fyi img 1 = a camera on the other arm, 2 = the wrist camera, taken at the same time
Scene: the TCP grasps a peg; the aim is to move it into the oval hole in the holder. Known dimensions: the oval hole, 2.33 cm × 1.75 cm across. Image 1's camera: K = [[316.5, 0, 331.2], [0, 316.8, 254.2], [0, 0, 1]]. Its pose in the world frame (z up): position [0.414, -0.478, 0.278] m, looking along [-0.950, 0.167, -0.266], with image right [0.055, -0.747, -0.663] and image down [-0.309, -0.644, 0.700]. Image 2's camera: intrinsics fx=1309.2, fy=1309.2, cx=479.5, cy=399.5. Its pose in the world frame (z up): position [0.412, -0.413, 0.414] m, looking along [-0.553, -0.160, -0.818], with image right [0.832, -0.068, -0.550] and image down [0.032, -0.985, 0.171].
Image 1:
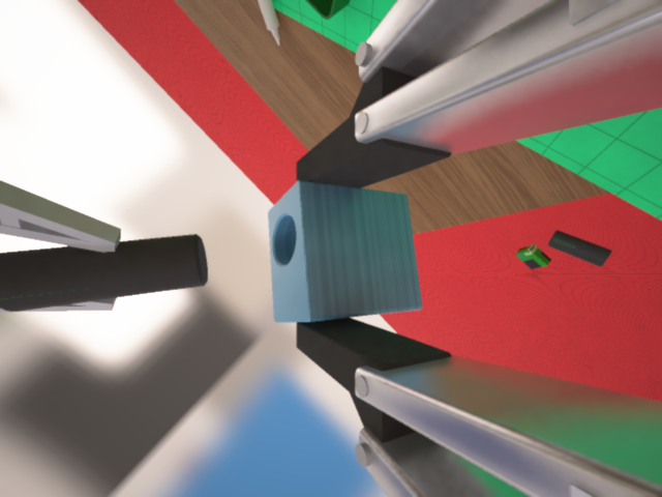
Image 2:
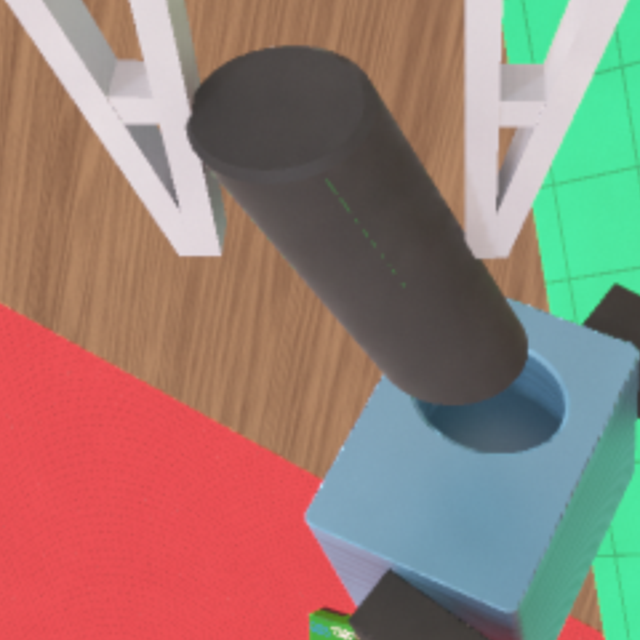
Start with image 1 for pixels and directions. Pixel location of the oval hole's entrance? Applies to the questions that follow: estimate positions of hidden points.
(283, 240)
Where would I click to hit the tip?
(203, 259)
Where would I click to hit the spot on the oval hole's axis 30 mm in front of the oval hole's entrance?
(191, 238)
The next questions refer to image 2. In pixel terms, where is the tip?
(452, 348)
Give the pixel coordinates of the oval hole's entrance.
(488, 393)
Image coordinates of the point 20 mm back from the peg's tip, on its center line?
(390, 265)
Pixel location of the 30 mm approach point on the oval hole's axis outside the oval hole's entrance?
(469, 289)
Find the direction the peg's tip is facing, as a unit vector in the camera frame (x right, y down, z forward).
[0.33, 0.44, 0.83]
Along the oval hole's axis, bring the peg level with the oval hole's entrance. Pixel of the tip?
(472, 435)
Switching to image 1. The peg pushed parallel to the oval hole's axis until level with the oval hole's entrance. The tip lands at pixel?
(285, 259)
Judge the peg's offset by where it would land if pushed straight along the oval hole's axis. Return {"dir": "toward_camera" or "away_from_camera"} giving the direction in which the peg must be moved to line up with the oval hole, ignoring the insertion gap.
{"dir": "away_from_camera"}
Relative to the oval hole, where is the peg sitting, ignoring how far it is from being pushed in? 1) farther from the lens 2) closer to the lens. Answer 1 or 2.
2
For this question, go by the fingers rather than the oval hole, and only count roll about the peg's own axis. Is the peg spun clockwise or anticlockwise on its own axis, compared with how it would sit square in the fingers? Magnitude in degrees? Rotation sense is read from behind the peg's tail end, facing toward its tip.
28.3° clockwise
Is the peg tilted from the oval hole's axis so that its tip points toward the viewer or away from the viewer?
toward
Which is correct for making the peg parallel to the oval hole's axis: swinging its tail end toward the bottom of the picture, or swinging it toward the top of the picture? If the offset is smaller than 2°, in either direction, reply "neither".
up
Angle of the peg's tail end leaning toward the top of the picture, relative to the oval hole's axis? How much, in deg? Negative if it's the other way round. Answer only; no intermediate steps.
-7.2
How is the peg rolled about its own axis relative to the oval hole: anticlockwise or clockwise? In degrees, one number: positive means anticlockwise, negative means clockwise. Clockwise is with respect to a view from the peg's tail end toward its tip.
-2.0
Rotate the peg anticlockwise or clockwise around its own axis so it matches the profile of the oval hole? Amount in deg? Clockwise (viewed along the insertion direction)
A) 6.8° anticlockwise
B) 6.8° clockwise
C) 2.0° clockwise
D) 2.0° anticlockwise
D
